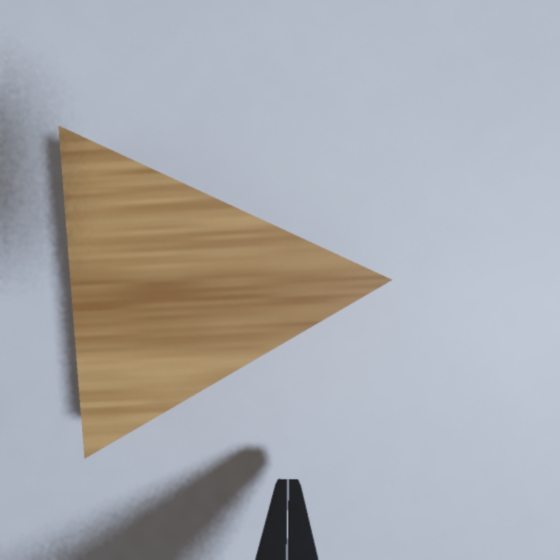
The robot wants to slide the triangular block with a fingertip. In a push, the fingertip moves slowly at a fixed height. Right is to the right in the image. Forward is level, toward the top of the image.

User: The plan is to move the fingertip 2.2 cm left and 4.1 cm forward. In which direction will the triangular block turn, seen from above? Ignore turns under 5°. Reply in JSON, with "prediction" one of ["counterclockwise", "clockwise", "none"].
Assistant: {"prediction": "none"}
